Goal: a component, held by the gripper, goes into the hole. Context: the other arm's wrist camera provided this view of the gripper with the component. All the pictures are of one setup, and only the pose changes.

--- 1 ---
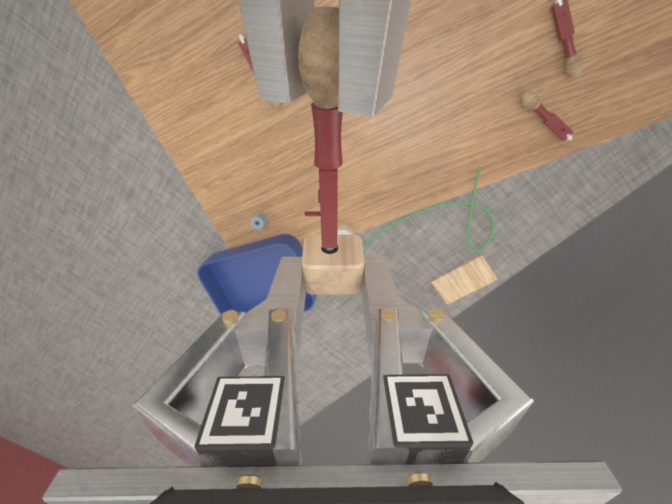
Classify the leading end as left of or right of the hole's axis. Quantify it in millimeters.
0.0 mm
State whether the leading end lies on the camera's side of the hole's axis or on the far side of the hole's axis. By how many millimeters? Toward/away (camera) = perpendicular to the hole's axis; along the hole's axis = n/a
0.0 mm

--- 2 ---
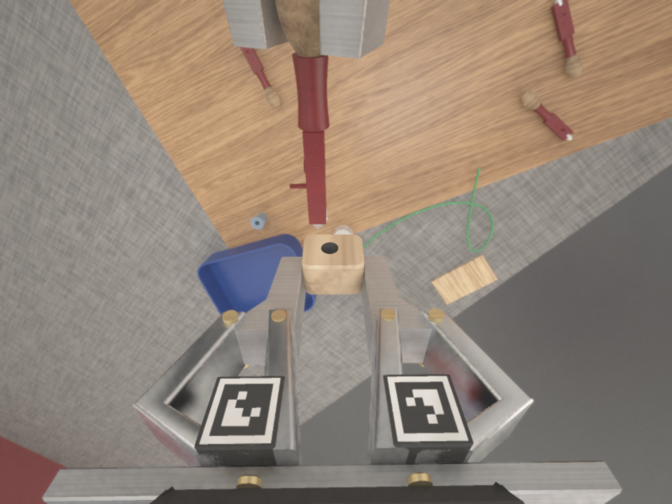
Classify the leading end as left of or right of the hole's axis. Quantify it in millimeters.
Left, 4.0 mm
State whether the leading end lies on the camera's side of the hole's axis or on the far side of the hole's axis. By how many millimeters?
Camera's side, 1.1 mm

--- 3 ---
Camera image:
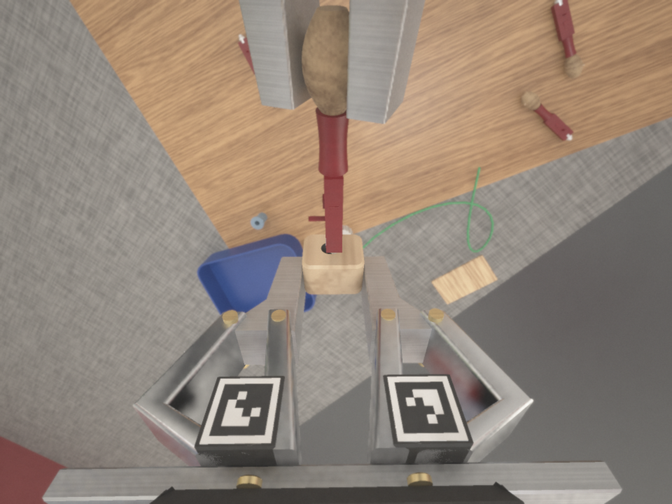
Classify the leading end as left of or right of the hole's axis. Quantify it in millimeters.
Right, 1.6 mm
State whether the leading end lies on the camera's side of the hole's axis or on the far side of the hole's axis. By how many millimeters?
Camera's side, 2.8 mm

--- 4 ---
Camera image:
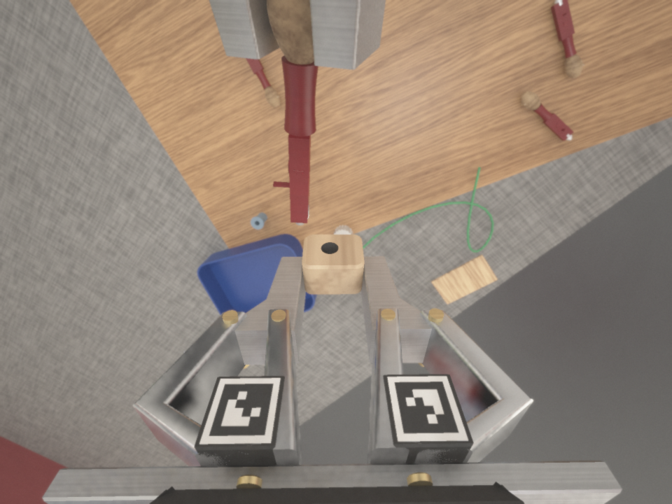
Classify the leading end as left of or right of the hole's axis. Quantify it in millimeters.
Left, 10.8 mm
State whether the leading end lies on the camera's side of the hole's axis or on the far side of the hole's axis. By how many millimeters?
Far side, 1.9 mm
